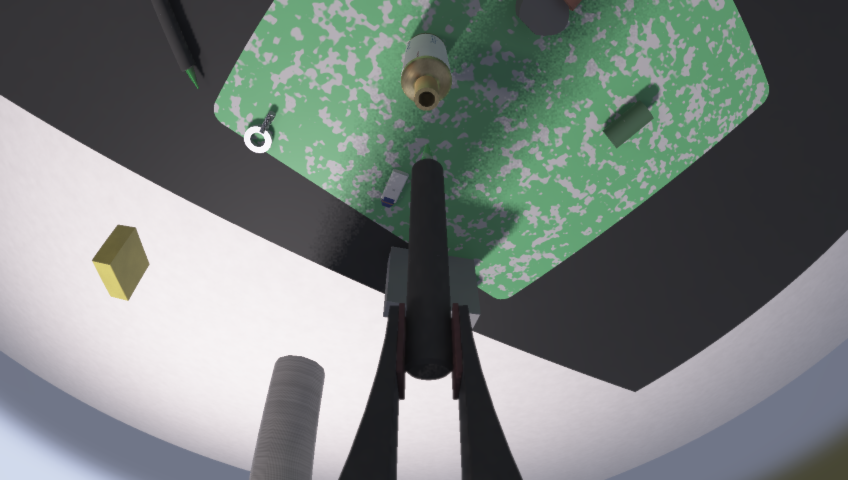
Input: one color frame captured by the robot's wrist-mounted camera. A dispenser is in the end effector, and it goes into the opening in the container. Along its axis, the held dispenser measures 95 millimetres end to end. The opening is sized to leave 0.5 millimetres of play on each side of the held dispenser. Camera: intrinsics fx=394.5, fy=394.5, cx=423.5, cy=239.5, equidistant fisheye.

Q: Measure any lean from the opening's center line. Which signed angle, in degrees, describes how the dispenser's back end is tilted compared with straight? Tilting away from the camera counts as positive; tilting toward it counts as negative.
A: +5.3°
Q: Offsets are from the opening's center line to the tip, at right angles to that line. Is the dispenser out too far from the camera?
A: Yes
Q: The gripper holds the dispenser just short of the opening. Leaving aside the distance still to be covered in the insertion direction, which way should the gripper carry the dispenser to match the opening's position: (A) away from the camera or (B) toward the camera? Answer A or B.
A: B
